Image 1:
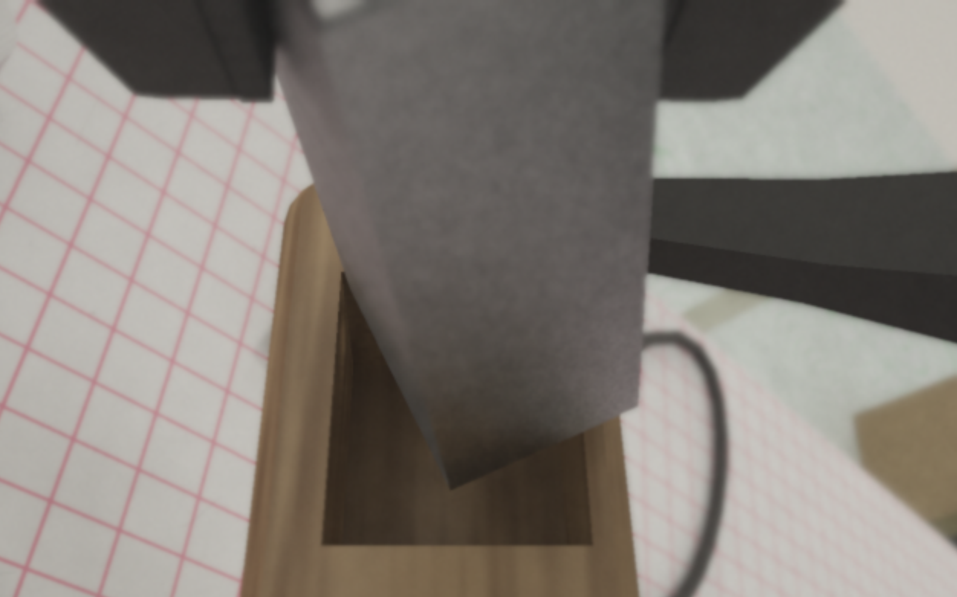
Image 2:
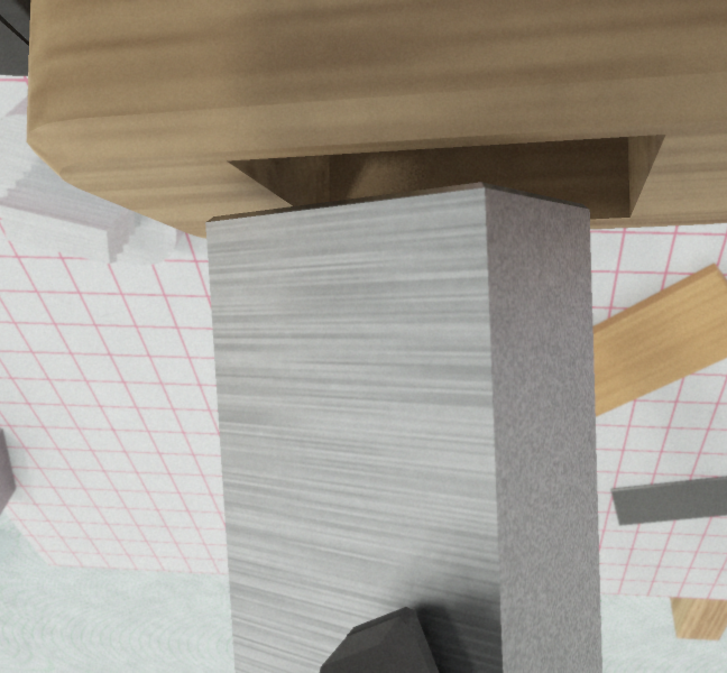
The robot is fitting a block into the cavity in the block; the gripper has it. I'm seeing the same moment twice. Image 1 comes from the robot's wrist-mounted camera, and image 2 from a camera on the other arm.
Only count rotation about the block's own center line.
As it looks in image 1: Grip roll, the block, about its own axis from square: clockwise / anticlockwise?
Anticlockwise
